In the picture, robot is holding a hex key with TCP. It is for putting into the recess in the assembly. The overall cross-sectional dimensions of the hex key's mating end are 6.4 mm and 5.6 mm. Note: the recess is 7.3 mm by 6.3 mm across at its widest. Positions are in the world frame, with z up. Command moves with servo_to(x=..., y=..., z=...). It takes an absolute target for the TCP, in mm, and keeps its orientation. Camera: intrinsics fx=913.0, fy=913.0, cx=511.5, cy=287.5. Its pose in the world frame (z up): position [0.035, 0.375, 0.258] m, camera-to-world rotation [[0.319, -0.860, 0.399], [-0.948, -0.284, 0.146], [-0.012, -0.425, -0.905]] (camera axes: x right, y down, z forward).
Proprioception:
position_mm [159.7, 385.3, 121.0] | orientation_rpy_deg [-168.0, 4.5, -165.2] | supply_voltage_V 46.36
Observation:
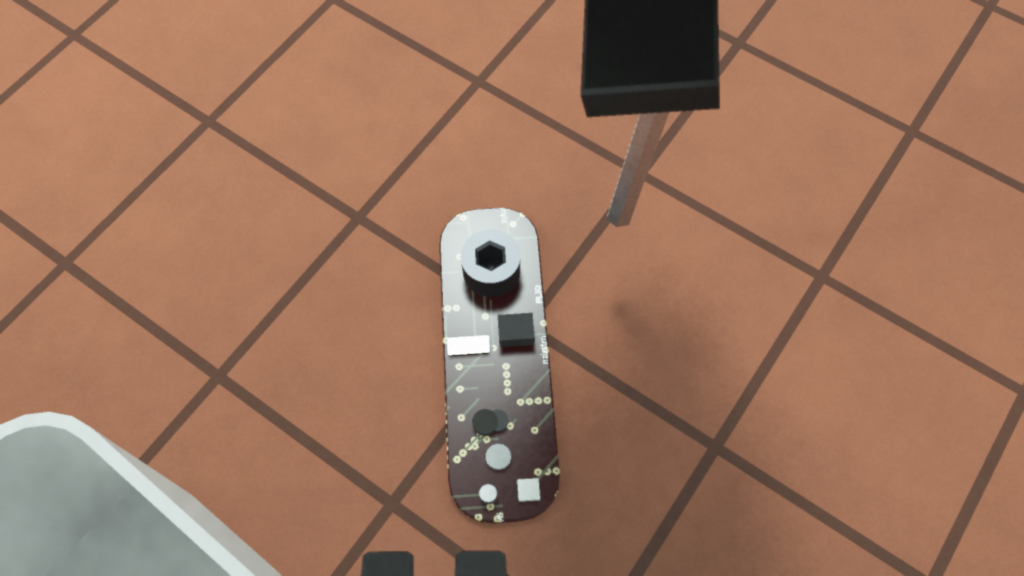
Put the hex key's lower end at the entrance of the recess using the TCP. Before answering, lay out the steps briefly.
Now at [159.7, 385.3, 121.0]
Move by [-12.7, 28.9, -14.1]
x: 159.7 - 12.7 = 147.0
y: 385.3 + 28.9 = 414.2
z: 121.0 - 14.1 = 106.9
So: servo_to(x=147.0, y=414.2, z=106.9)
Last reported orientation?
[-168.0, 4.5, -165.2]
